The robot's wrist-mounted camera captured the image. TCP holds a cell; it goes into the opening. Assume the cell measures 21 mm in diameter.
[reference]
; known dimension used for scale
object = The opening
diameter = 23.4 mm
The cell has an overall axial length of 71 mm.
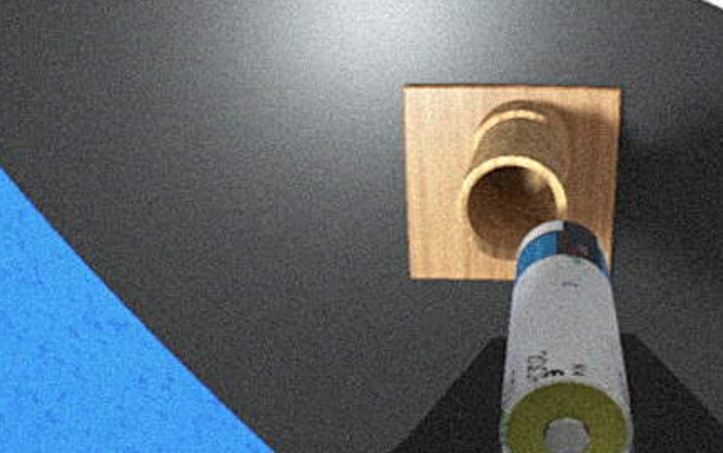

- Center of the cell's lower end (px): (561, 262)
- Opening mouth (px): (511, 209)
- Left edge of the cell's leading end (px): (516, 259)
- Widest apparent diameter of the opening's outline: 92 px
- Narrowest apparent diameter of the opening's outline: 86 px
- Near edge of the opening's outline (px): (513, 165)
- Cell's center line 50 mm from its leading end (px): (564, 369)
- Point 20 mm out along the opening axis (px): (507, 237)
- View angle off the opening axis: 19°
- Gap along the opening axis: 19.1 mm
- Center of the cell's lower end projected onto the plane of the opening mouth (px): (560, 234)
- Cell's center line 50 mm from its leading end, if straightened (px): (564, 369)
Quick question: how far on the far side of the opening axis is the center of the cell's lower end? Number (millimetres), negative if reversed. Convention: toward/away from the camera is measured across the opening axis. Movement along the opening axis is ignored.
5.9
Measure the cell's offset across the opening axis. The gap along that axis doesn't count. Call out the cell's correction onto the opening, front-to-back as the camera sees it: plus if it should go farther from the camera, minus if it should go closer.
-5.9 mm
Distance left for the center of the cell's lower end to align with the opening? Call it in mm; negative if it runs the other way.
12.9
